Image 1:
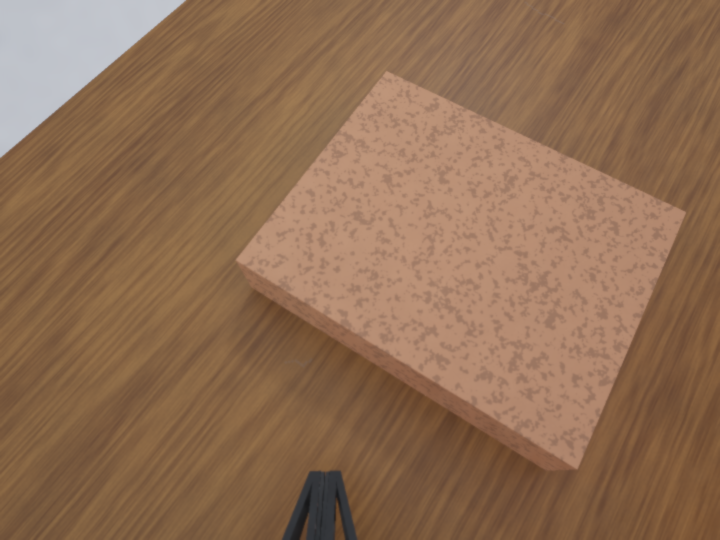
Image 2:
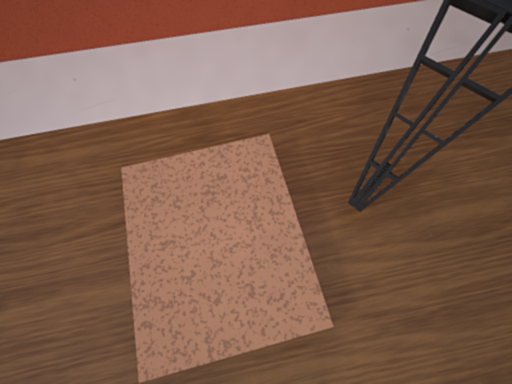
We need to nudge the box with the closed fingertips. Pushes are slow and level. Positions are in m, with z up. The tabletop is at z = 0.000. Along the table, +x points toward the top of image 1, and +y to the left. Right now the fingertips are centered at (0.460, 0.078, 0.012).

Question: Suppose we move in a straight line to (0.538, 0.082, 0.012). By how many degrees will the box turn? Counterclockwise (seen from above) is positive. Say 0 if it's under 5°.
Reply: -24
